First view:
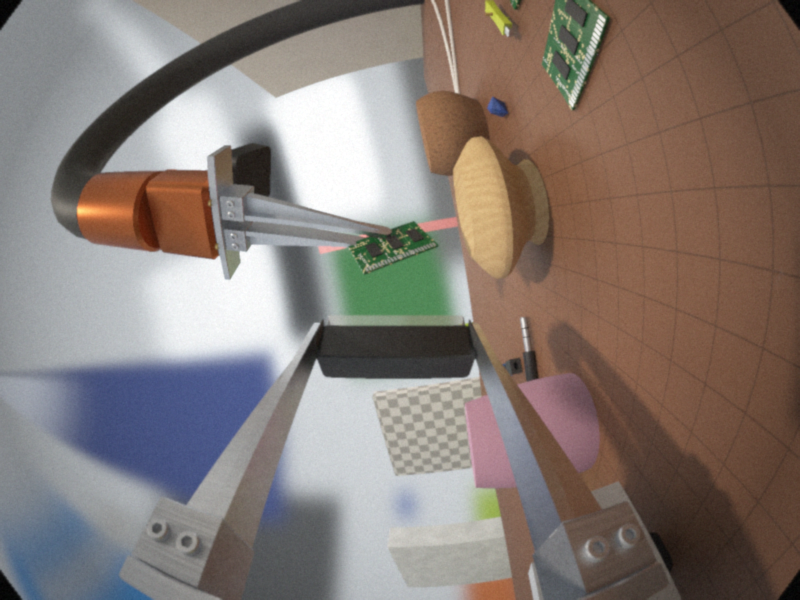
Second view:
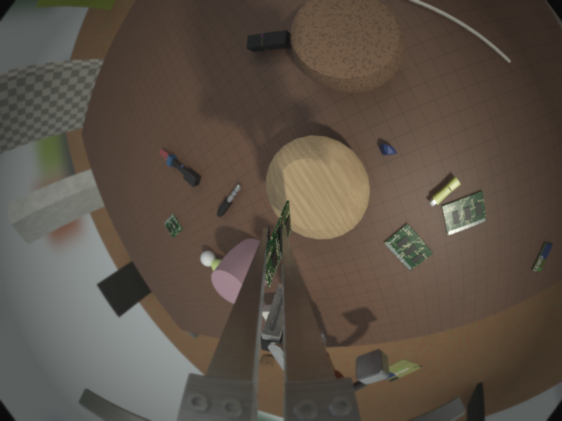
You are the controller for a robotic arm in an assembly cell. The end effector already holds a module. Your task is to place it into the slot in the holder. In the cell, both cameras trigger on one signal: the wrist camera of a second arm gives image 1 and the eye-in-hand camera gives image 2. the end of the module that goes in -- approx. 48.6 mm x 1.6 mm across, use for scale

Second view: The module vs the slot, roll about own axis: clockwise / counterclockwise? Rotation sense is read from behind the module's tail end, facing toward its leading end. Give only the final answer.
Clockwise
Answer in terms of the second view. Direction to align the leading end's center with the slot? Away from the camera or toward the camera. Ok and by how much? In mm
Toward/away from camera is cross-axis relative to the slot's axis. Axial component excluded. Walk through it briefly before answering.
The second view: leading end at (280, 257), slot at (279, 307)
The first view: leading end at (402, 259), slot at (396, 325)
Let g be the gap along the axis, d the offset away from the second view's camera, and s the offset to the right in the second view
s ≈ 0.5 mm
In the second view it looks 36.0 mm out along the axis: 0.66 g + 0.75 d = 36.0
In the first view it looks 38.3 mm out along the axis: 0.75 g - 0.12 d + 0.65 s = 38.3
Solving: g = 51.1 mm, d = 3.0 mm
=> Toward, 3.0 mm
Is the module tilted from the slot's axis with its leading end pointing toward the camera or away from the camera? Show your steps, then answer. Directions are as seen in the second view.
If it were straight, the module would be seen about 55° from end-on
It's seen about 31° from end-on
Its tail end leans 55 - 31 = 24° toward the camera, so its leading end points away from the camera
=> Away
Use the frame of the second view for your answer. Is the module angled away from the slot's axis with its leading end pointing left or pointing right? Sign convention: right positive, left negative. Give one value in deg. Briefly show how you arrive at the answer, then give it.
Leading end at (280, 257)
30 mm back along its center line: (276, 231)
If it were straight, that would be at (281, 219)
The difference has a component of 4.4 px left
At about 1.6 px/mm, that's 4.4 / 1.6 = 2.8 mm
Its tail end leans asin(2.8 / 30) = 5° that way, so its leading end points right
=> 5
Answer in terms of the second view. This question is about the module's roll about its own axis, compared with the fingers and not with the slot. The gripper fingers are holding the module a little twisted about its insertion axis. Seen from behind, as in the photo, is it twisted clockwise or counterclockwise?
Clockwise
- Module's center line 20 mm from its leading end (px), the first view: (389, 242)
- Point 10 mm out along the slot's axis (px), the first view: (396, 309)
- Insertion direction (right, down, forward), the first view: [0.00, 0.69, -0.72]
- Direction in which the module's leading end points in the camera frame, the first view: [0.41, 0.63, -0.66]
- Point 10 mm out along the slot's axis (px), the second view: (279, 299)
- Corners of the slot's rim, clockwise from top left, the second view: (282, 287), (286, 288), (274, 331), (269, 330)
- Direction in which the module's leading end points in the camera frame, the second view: [0.08, 0.69, 0.72]
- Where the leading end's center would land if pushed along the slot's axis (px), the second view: (279, 304)
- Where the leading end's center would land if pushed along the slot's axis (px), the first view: (403, 325)
